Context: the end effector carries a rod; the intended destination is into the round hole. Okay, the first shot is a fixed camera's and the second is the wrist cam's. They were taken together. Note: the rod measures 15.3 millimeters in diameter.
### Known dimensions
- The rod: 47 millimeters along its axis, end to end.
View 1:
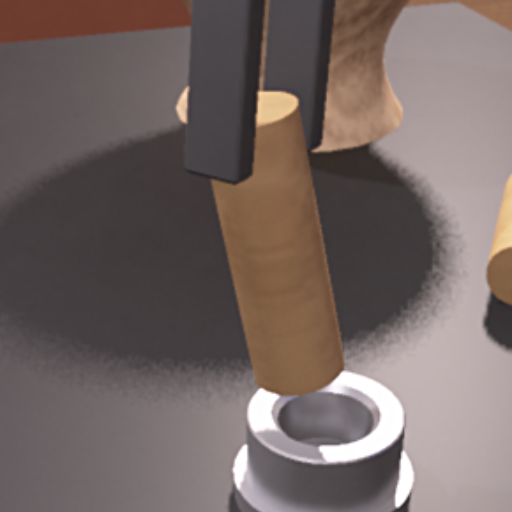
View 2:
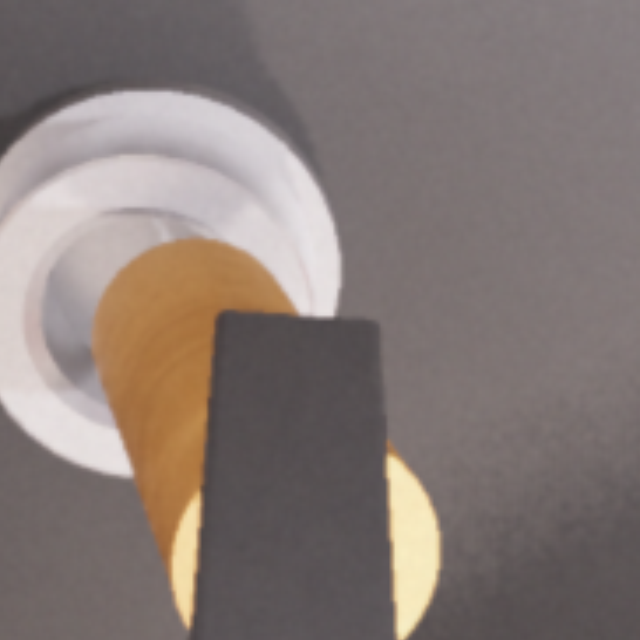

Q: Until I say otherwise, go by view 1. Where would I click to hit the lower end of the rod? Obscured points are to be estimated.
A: (299, 369)
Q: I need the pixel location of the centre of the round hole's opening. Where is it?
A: (326, 413)
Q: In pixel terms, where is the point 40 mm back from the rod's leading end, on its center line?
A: (256, 150)
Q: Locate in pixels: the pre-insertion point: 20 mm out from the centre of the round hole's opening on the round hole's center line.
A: (330, 311)
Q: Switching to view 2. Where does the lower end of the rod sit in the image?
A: (193, 337)
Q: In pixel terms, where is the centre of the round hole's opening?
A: (143, 322)
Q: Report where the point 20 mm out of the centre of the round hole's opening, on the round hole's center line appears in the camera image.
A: (126, 420)
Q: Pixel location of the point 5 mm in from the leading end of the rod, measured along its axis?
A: (202, 355)
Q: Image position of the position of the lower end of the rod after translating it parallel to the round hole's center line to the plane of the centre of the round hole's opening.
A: (197, 298)
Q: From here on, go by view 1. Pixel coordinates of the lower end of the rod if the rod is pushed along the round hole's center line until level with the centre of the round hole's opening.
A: (298, 412)
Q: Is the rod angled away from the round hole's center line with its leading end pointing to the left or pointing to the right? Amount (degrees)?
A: right, 11°
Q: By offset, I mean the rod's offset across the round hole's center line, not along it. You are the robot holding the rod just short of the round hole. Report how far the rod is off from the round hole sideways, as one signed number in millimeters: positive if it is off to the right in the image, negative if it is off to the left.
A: -4.7 mm
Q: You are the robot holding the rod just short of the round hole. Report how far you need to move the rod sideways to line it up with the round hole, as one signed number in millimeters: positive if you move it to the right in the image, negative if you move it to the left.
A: +4.7 mm
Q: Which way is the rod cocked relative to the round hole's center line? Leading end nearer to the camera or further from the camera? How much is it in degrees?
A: 0°
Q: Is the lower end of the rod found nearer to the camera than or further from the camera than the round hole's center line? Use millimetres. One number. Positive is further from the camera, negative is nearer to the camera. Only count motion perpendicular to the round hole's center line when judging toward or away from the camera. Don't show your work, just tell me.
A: -0.1
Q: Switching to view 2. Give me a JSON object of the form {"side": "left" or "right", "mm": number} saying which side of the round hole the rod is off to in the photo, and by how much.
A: {"side": "right", "mm": 3.9}
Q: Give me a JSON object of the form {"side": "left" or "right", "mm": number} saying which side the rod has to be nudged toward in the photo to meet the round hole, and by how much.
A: {"side": "left", "mm": 3.9}
